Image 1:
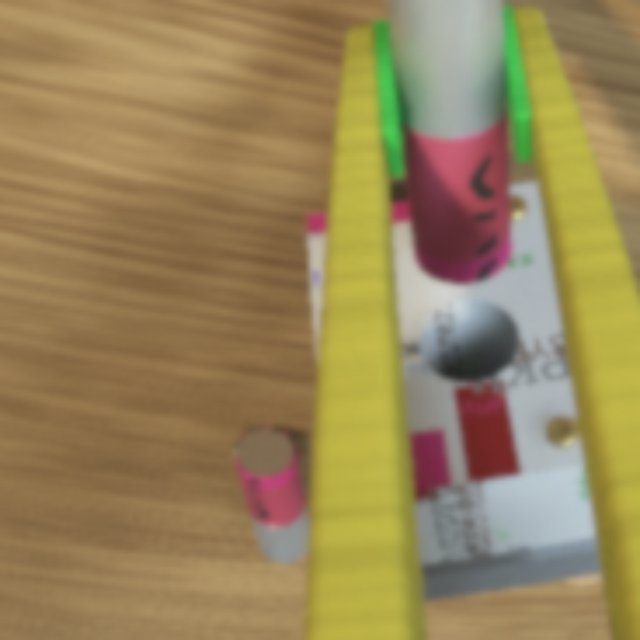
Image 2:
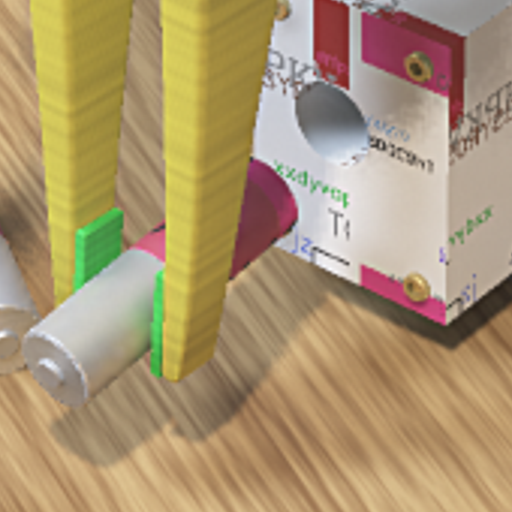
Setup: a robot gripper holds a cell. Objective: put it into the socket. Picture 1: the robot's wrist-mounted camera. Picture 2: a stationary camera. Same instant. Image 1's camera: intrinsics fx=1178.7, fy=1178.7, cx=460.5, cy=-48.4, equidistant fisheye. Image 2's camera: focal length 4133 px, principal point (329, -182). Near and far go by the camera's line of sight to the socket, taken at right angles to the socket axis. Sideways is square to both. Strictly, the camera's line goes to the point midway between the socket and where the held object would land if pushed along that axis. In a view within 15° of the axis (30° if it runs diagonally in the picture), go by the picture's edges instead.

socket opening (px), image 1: (469, 340)
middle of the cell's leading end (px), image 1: (463, 251)
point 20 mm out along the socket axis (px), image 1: (459, 263)
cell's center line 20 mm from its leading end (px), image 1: (455, 145)
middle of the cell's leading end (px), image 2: (266, 192)
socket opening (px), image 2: (332, 124)
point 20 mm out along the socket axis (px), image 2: (254, 179)
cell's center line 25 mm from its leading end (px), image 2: (162, 279)
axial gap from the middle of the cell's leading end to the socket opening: 16.0 mm
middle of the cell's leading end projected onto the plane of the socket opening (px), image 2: (327, 147)
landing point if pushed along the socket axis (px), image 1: (470, 312)
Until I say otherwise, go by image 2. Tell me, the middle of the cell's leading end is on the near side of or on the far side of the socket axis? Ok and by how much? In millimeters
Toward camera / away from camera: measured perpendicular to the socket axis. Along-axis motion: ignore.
far side, 4.3 mm
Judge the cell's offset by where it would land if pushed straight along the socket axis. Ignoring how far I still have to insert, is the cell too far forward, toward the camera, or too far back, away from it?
It's too far back.
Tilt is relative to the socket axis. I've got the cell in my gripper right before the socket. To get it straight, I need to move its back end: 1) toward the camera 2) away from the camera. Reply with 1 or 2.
1
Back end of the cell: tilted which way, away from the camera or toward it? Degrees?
Away from the camera, 7°
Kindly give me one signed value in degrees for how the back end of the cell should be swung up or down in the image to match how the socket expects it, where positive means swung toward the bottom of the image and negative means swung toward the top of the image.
-4°
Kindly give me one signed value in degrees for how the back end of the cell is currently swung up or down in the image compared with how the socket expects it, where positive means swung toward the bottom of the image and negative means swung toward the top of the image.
+4°
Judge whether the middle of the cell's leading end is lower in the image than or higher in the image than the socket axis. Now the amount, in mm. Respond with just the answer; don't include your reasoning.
lower, 2.8 mm
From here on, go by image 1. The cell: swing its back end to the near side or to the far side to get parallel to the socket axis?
near side
